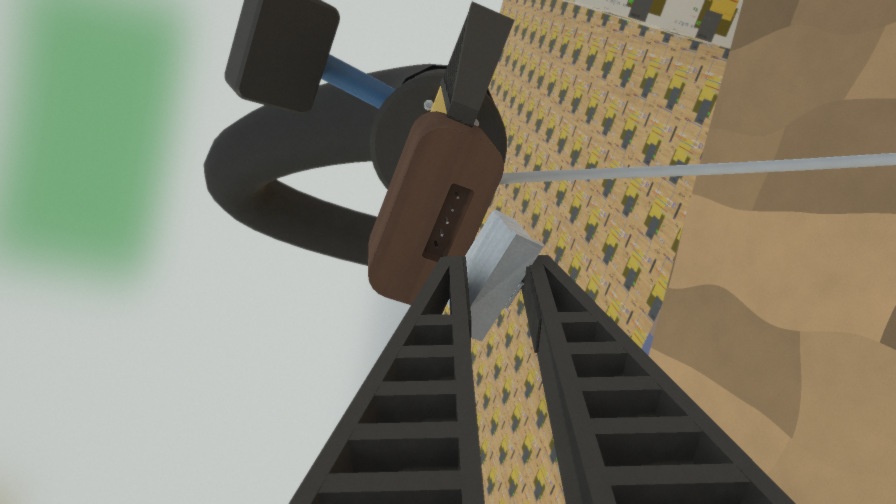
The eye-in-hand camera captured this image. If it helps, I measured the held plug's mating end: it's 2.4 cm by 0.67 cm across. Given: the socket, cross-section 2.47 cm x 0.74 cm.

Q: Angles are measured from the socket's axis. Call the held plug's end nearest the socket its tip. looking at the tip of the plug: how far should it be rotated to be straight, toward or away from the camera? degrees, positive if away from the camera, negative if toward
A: +6°
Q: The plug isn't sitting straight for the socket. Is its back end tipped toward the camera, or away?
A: Away
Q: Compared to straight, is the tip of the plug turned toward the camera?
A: Yes
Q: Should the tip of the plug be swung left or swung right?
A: It should be swung right.
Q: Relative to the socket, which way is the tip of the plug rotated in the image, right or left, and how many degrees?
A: Left, 5 degrees
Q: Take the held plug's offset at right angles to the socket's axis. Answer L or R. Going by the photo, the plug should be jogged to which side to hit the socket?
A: L
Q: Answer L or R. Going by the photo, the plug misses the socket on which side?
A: R
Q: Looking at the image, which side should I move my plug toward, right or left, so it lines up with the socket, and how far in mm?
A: Left, 5 mm
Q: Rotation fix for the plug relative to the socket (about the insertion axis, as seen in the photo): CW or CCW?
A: CCW
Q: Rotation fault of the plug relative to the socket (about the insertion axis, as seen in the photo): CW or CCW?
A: CW
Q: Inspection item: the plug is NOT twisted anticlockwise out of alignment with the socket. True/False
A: True
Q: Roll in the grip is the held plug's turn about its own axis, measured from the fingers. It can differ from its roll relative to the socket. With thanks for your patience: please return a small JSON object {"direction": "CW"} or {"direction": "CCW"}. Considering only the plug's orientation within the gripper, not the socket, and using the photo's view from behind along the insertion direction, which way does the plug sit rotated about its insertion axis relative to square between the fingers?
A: {"direction": "CW"}
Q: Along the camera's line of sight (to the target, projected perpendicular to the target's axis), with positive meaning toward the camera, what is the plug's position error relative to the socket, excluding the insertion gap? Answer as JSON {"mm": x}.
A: {"mm": 5}
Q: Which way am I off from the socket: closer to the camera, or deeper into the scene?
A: Closer to the camera.
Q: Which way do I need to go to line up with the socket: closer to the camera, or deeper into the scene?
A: Deeper into the scene.
